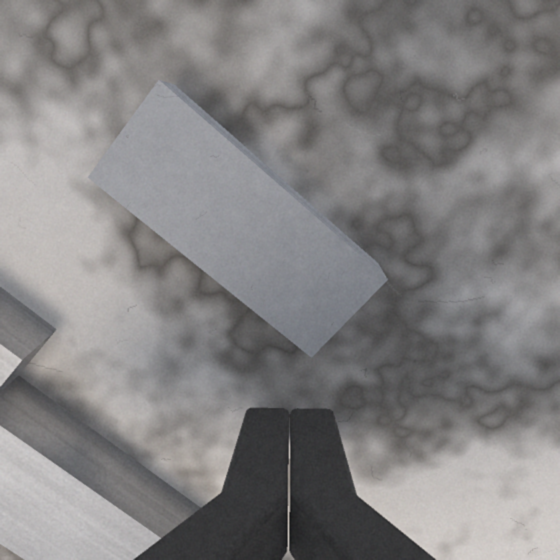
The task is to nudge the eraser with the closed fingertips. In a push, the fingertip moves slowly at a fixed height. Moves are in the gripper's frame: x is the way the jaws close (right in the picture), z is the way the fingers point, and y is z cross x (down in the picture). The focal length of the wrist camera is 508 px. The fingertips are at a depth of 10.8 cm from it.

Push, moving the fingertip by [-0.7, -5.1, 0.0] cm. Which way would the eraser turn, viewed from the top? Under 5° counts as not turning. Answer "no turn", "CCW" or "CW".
CCW
